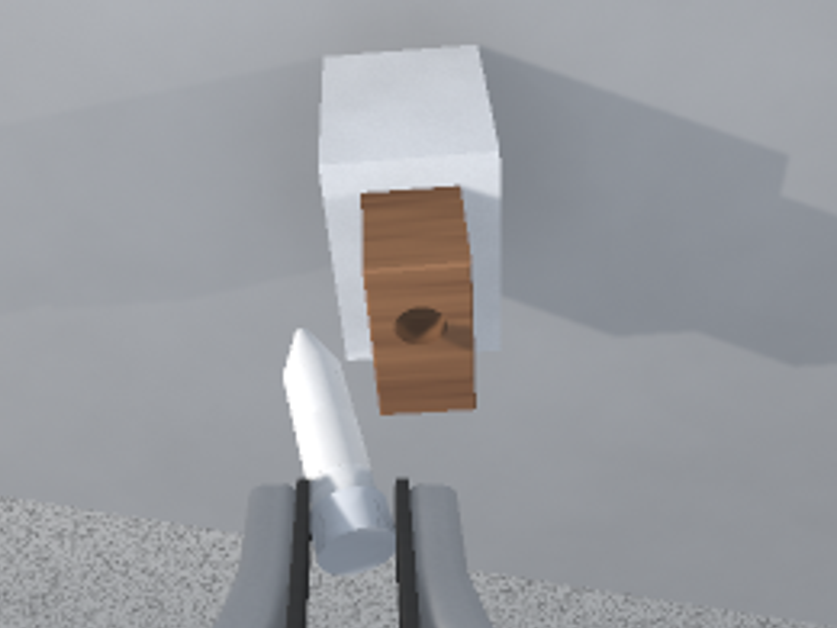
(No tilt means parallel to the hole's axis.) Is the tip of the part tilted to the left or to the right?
The tip is tilted to the left.
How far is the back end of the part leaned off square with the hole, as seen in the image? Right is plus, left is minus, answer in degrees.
13°
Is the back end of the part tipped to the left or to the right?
right
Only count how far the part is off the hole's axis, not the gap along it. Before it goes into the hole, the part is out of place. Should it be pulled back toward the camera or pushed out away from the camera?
Pushed out
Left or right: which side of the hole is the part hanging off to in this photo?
left
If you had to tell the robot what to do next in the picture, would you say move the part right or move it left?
I'd say move it right.
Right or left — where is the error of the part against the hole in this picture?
Left
